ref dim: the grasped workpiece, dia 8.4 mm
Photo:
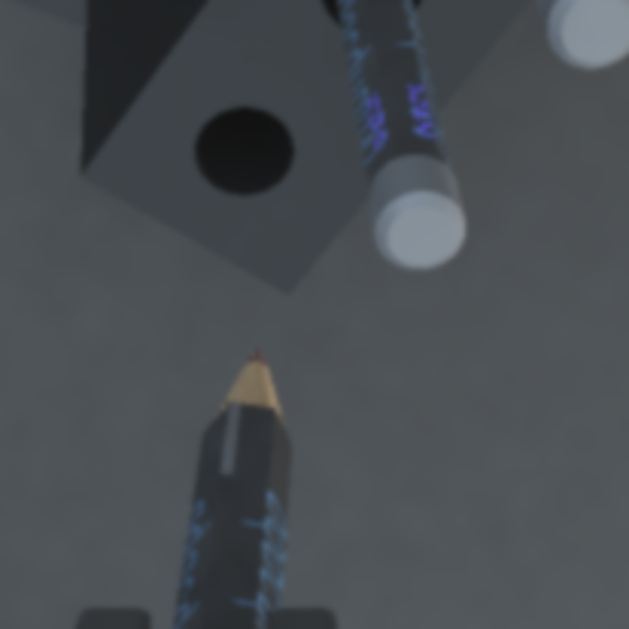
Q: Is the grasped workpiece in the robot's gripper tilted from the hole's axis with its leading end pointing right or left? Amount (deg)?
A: 5° right
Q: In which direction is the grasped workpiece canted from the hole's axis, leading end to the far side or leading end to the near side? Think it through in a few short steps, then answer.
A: If it were straight, the grasped workpiece would be seen about 35° from end-on
It's seen about 24° from end-on
Its tail end leans 35 - 24 = 11° to the near side, so its leading end points to the far side
Answer: Far side
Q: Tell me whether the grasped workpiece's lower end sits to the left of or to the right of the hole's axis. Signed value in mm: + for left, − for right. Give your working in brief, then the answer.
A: Leading end at (257, 352), hole at (244, 151)
Gap along the axis ≈ 41.8 mm
Pushed straight in, it lands at (241, 146)
Its miss has a component of 2.6 px left
Scale that way ≈ 8.6 px/mm
Offset = 2.6 / 8.6 = 0.3 mm
Answer: 0.3
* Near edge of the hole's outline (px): (240, 107)
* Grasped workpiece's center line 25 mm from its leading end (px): (244, 465)
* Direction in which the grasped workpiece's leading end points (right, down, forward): [0.00, -0.49, 0.87]
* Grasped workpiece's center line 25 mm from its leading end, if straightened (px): (270, 508)
